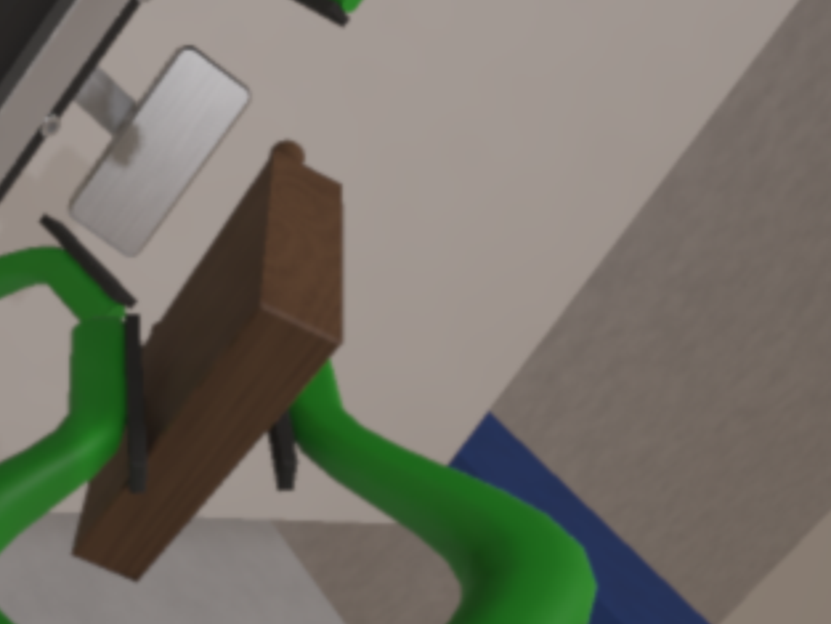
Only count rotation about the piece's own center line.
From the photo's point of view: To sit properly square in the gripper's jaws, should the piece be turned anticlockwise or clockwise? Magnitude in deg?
Anticlockwise, 25 degrees
